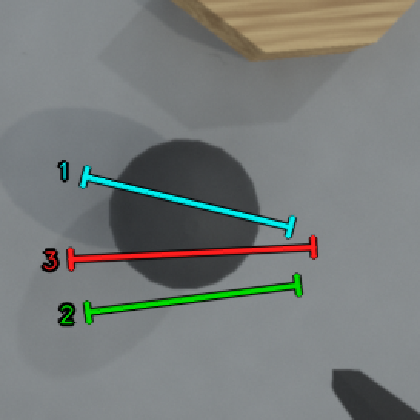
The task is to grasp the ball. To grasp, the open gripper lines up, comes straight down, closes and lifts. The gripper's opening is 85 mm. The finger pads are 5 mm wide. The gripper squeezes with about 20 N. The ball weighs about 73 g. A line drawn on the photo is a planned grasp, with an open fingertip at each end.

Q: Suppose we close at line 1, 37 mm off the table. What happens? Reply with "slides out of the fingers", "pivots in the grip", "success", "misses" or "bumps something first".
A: success
